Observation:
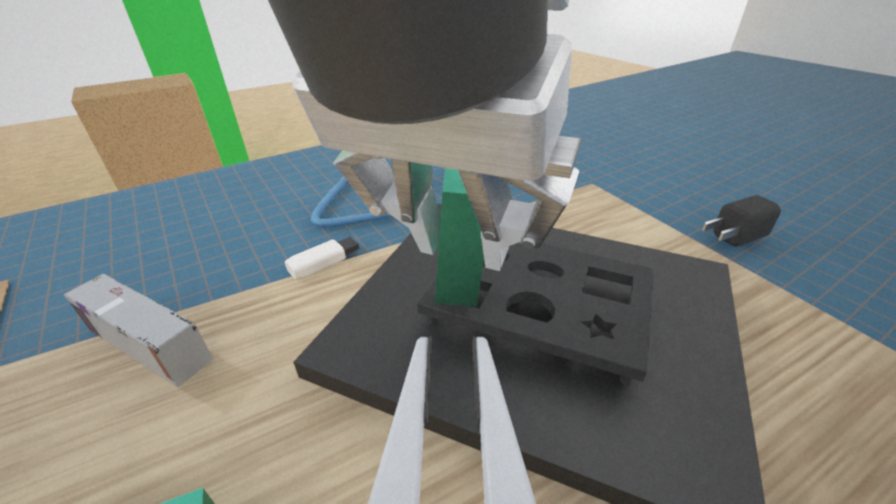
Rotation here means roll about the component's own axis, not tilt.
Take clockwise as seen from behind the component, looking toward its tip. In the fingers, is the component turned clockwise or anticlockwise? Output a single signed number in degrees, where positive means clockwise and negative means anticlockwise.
-21
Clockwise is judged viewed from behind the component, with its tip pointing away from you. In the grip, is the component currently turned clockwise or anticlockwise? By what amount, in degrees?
Anticlockwise, 21°
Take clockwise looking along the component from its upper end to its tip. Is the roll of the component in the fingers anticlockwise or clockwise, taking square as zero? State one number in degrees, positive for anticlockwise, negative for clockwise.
21
